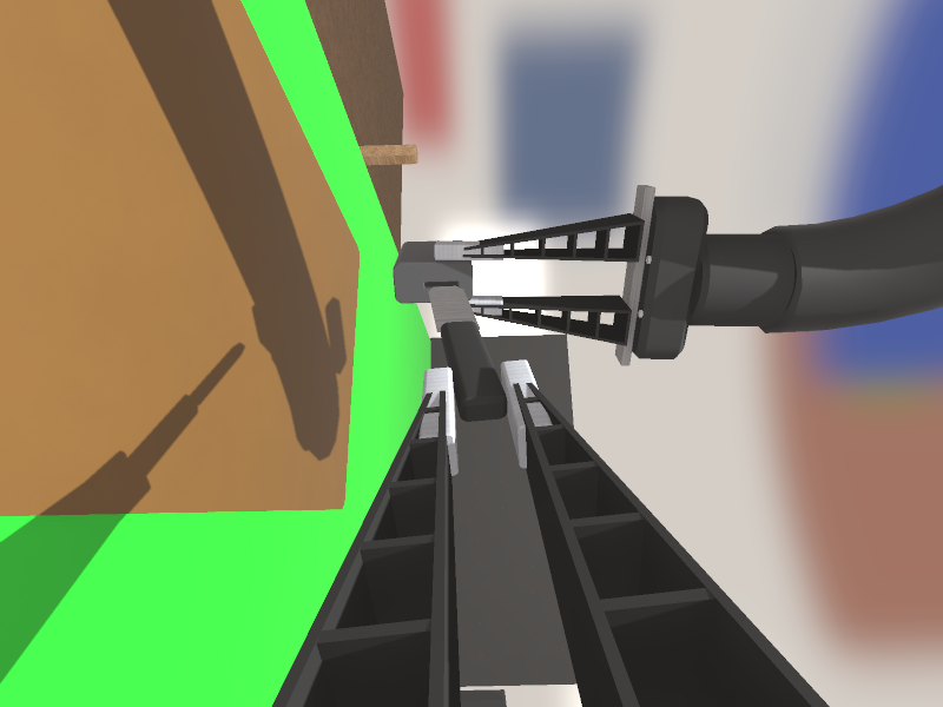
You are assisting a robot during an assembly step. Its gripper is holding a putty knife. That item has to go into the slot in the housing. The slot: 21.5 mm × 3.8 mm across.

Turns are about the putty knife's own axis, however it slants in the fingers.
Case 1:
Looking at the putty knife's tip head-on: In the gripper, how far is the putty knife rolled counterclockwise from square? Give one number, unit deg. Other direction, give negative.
5
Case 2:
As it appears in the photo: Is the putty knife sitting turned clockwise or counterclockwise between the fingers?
clockwise
